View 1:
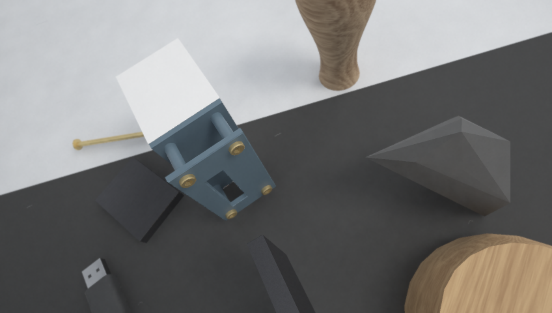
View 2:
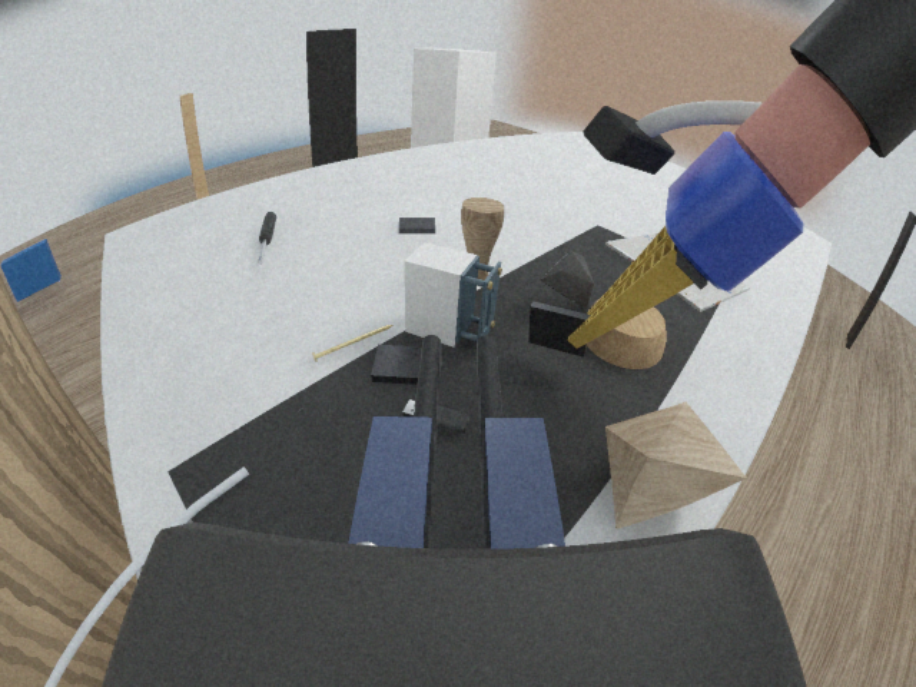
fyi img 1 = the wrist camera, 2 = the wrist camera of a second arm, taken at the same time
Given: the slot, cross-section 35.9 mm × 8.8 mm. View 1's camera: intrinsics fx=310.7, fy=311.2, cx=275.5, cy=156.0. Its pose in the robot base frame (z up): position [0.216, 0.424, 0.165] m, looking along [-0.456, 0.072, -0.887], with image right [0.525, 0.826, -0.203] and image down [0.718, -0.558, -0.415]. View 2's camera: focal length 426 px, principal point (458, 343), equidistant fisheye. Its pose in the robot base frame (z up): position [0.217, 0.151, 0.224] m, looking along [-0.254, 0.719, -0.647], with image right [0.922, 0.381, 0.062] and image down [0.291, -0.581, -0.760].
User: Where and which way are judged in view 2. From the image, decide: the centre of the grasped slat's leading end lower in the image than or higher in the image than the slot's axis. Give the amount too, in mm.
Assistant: higher, 0.6 mm

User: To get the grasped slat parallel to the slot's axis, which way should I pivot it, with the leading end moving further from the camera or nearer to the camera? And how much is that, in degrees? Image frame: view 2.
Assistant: nearer, 8 degrees

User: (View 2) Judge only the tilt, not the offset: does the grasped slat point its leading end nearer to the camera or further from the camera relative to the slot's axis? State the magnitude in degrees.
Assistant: further, 8 degrees

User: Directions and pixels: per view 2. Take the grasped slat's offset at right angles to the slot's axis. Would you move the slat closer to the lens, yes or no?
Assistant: Yes

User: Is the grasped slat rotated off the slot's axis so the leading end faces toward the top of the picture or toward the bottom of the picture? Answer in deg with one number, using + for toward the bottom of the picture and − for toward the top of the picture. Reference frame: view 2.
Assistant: 3

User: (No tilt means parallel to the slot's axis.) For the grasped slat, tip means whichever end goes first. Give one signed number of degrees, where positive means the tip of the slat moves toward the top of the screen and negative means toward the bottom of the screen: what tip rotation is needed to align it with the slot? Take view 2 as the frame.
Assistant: 3
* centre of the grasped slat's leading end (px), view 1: (268, 249)
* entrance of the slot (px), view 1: (228, 190)
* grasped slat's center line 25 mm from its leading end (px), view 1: (296, 308)
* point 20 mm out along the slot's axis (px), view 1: (249, 225)
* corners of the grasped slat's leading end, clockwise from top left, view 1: (246, 243), (262, 234), (286, 254), (273, 261)
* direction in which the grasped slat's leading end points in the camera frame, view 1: [-0.43, -0.71, 0.56]
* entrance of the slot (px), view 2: (488, 310)
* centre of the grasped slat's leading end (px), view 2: (530, 322)
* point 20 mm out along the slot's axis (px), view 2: (513, 318)
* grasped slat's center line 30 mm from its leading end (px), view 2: (568, 332)
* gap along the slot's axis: 33.5 mm
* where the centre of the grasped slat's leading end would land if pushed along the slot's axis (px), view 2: (489, 310)
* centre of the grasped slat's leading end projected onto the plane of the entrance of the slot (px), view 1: (231, 188)
